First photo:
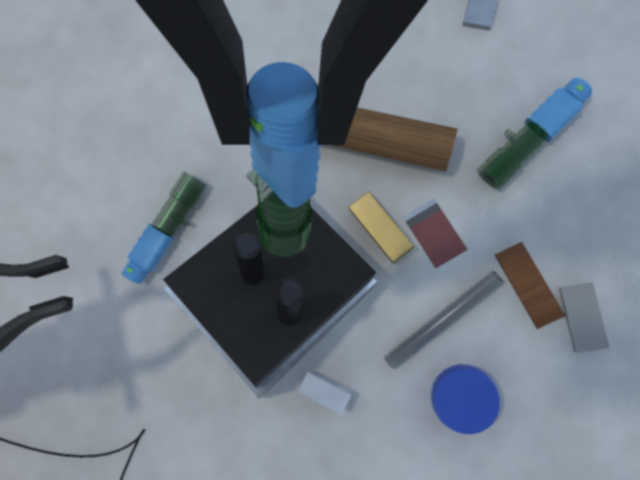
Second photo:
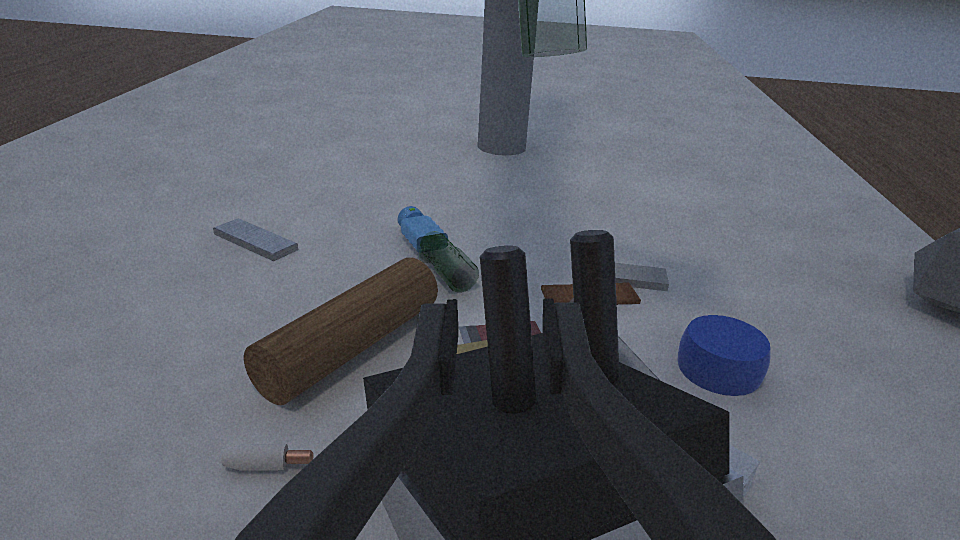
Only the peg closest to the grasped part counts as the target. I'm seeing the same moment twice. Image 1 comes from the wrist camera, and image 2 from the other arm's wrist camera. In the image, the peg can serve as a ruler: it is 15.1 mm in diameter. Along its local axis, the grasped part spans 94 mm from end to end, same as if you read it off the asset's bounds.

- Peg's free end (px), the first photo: (290, 291)
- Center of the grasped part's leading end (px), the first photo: (284, 233)
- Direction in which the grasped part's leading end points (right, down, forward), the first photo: [-0.06, 0.36, 0.93]
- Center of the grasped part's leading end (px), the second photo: (554, 53)
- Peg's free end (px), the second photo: (591, 232)
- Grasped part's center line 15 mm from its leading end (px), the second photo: (551, 4)
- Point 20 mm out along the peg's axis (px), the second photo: (588, 175)
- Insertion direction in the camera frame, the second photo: [0.09, 0.97, 0.22]
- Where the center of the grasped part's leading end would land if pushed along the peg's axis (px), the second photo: (565, 235)
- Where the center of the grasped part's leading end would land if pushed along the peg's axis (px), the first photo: (284, 275)
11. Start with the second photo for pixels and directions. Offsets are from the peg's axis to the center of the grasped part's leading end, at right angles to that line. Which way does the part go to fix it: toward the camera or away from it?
Away from the camera, 2.0 mm.
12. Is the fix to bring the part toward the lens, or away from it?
Away from the lens, 2.0 mm.
